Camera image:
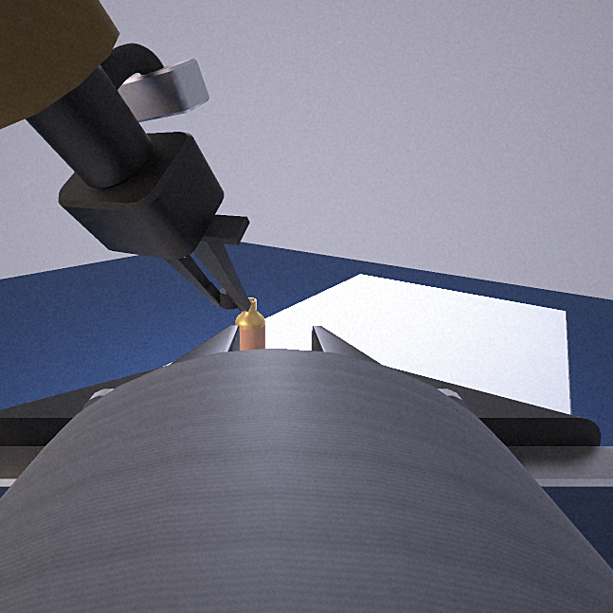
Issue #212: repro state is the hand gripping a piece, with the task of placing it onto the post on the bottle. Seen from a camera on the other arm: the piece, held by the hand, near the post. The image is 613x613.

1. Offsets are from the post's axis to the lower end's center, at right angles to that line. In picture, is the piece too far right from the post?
No
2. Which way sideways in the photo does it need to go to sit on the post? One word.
right
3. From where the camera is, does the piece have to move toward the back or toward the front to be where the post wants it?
back
